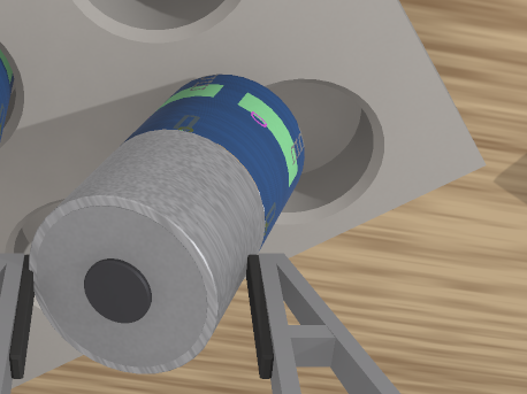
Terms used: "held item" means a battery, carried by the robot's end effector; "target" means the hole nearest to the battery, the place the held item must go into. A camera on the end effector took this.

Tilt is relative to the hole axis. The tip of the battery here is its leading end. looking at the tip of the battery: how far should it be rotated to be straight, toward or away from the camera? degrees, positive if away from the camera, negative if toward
-15°
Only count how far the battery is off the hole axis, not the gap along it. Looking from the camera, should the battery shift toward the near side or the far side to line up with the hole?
Far side
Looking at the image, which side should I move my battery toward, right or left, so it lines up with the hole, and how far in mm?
Right, 13.8 mm
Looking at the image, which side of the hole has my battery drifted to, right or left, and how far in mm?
Left, 13.8 mm
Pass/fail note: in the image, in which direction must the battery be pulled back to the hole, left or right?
Right
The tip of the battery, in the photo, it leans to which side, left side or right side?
right
